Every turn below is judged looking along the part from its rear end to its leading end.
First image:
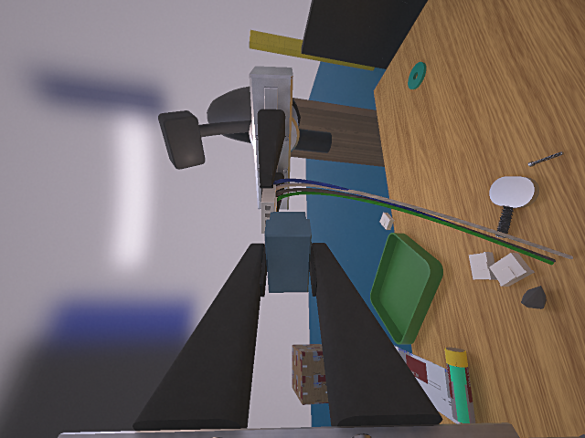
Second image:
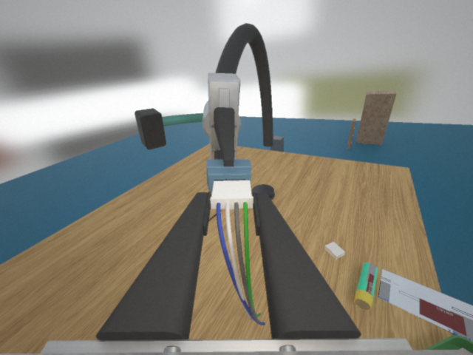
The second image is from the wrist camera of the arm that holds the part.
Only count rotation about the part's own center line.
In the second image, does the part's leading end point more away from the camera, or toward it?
away
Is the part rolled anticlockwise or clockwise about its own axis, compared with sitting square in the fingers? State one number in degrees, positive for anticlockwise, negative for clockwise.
2
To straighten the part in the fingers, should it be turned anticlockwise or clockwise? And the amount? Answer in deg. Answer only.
clockwise, 2 degrees
